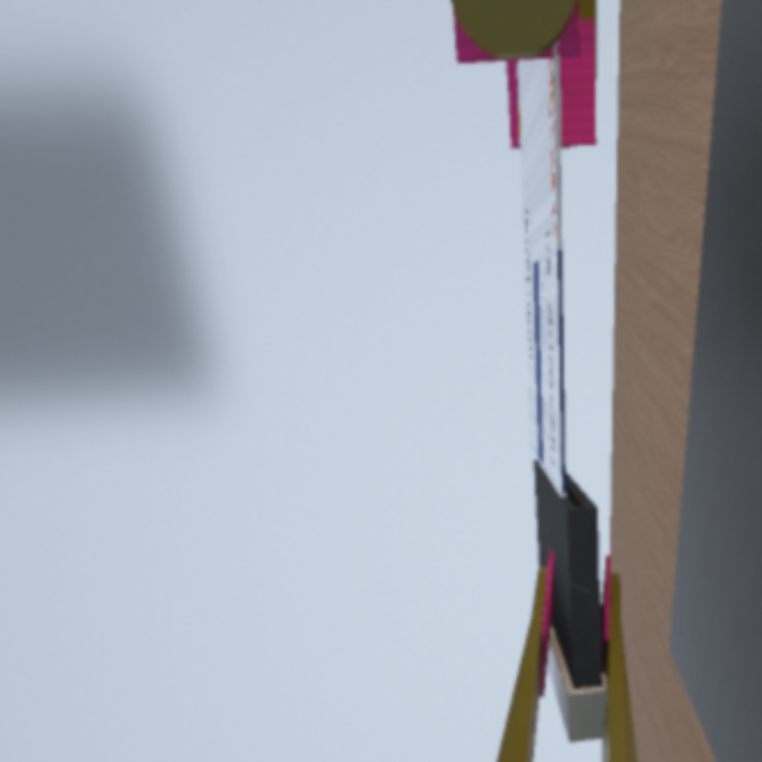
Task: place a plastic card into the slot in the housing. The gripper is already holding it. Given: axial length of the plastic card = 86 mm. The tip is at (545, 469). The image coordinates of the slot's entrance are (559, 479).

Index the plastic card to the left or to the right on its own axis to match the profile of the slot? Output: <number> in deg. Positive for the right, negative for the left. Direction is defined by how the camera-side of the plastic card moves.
-1
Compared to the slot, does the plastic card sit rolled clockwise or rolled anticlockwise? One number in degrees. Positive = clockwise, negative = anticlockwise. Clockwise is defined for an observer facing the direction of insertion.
-1
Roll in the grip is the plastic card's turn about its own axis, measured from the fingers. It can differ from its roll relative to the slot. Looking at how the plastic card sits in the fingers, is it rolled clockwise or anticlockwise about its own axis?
anticlockwise
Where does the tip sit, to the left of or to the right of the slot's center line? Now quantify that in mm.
3.2 mm left
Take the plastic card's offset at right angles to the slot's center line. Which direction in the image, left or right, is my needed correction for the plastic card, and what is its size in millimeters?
Right, 3.2 mm
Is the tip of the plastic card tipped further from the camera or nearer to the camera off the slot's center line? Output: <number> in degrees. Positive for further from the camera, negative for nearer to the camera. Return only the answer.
2
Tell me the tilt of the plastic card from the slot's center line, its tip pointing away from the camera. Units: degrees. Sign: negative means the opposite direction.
2
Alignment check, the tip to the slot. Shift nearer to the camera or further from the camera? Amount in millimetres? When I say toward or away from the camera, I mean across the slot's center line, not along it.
Can't tell exactly from this view: somewhere between 16.0 mm nearer and 4.0 mm nearer. I'd look again from closer, or from another side.
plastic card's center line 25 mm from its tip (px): (542, 354)
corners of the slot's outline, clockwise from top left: (542, 460), (548, 460), (584, 505), (575, 505)
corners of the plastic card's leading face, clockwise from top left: (530, 448), (533, 448), (565, 496), (560, 496)
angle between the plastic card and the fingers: 3°
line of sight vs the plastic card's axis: 78°
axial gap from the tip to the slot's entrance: 1.3 mm
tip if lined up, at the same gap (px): (559, 473)
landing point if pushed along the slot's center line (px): (545, 474)
